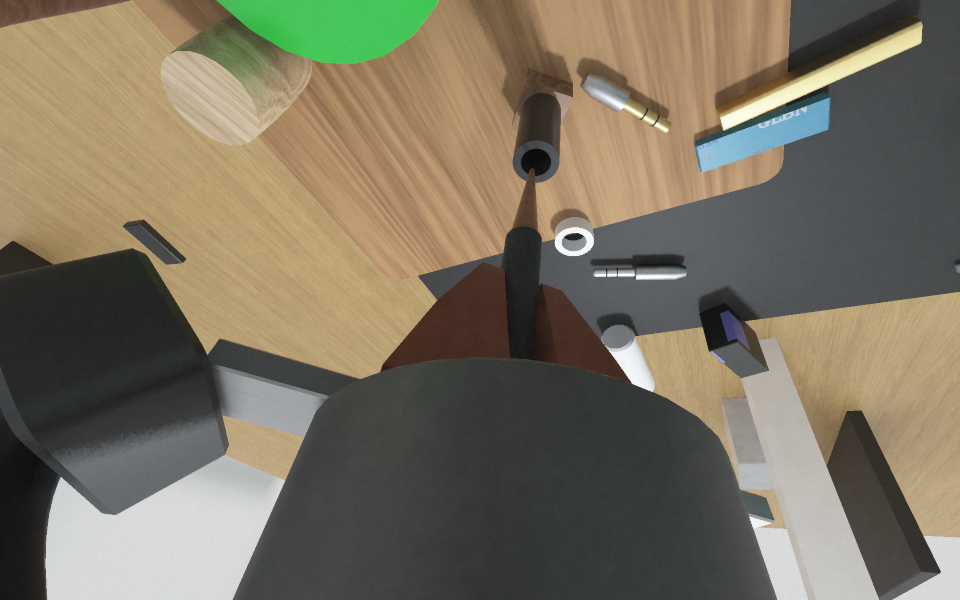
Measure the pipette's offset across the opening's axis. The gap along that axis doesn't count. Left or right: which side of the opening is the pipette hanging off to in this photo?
left

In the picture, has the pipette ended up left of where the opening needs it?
Yes
